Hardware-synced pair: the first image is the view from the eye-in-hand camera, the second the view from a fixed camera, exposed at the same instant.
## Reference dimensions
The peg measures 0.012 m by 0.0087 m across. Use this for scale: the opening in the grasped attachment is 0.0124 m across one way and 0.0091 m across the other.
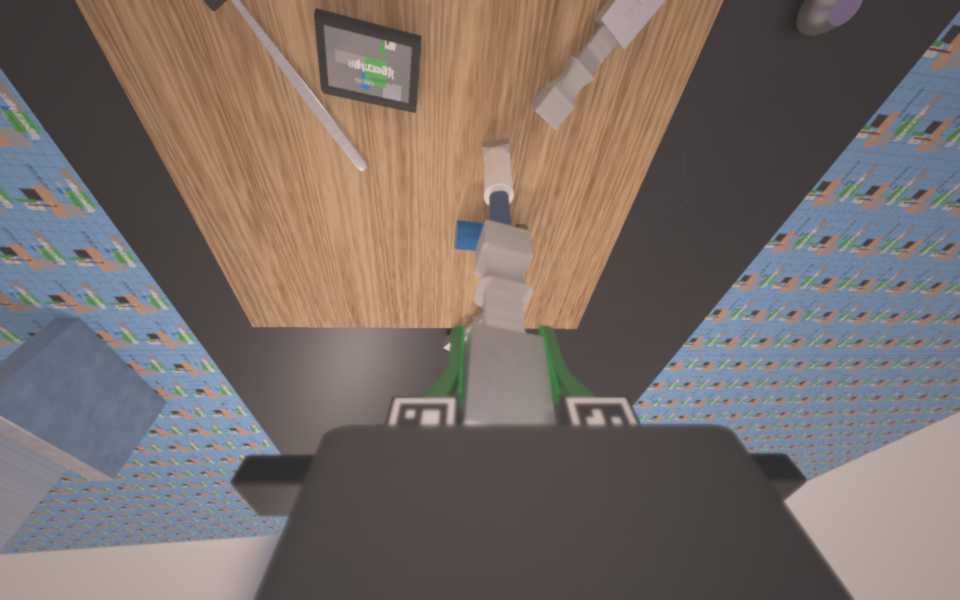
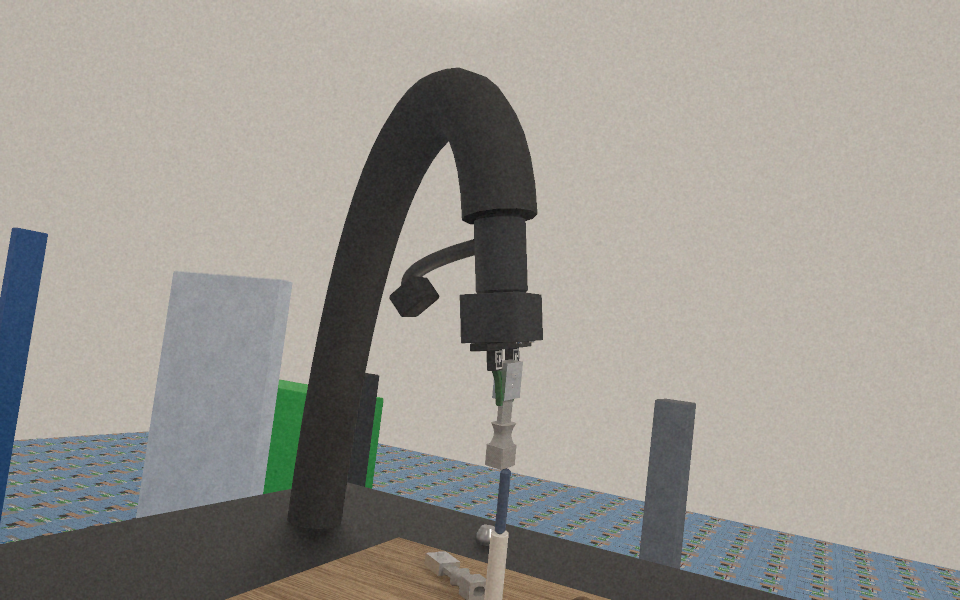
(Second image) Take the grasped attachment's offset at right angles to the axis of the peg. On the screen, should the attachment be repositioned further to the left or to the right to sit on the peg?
It should be repositioned further to the right.

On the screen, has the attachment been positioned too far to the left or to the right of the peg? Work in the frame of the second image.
It has been positioned too far to the left.

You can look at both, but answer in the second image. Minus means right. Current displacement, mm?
6 mm

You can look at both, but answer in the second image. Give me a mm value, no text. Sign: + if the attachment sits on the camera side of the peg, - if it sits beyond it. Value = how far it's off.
-2

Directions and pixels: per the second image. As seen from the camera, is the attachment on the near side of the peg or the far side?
far

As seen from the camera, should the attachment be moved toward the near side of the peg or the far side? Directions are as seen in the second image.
near
